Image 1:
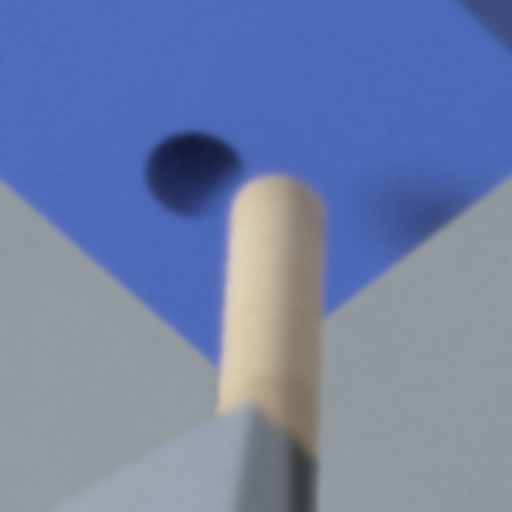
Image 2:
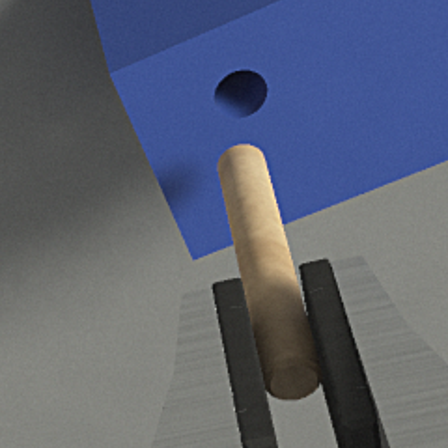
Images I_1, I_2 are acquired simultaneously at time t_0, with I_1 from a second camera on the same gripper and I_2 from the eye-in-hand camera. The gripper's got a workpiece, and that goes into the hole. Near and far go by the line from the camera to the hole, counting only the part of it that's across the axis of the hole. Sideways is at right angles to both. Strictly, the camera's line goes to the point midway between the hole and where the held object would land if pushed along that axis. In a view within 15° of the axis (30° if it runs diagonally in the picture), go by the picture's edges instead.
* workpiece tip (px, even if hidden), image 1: [279, 208]
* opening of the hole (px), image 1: [195, 175]
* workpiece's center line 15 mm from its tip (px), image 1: [270, 396]
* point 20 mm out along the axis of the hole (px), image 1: [155, 402]
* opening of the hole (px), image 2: [240, 94]
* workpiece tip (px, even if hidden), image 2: [240, 162]
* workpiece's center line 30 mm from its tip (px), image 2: [288, 361]
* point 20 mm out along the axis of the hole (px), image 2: [286, 204]
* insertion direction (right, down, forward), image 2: [-0.07, -0.63, 0.77]
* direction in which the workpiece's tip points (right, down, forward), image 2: [0.00, -0.65, 0.76]
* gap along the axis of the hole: 5 mm
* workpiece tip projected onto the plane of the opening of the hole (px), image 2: [231, 137]
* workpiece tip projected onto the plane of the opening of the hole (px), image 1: [286, 158]

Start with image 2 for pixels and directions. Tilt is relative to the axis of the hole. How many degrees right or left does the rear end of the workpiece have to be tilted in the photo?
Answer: 4.0° right.

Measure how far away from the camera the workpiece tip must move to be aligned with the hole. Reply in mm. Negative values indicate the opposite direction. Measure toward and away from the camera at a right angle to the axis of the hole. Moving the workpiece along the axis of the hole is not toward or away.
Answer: -4

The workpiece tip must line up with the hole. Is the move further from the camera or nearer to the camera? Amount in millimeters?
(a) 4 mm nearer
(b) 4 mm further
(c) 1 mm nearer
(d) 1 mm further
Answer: a

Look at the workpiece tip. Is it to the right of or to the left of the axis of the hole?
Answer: left

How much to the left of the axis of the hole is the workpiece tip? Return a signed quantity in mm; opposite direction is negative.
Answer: 2

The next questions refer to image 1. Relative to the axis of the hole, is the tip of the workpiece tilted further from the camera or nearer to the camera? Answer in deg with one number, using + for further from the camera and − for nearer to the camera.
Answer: -2.7

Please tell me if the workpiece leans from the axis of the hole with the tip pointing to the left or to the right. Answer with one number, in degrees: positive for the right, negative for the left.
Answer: -3.0

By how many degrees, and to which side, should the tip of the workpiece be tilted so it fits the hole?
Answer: 3.0° to the right
